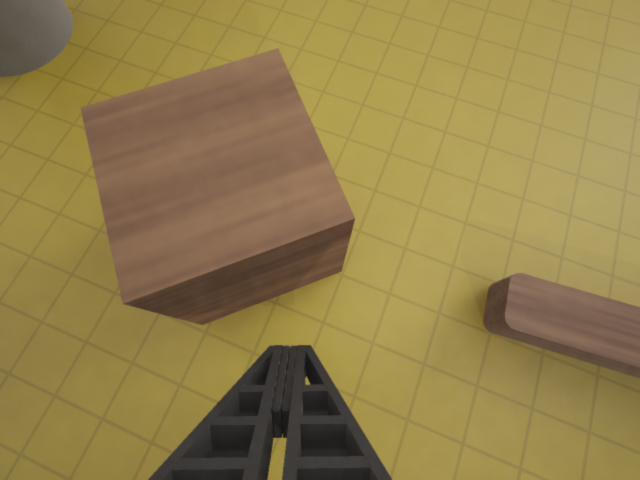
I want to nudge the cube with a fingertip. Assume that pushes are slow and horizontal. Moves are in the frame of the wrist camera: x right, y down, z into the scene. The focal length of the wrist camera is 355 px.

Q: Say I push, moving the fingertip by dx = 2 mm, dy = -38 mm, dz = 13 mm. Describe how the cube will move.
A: It slides, and turns counterclockwise by about 15° (seen from above).

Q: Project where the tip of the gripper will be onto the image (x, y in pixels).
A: (298, 243)

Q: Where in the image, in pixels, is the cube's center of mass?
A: (235, 204)

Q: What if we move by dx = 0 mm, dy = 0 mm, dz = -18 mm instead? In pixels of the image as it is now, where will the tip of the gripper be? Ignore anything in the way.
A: (285, 377)

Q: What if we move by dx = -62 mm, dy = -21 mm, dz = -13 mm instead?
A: (82, 302)
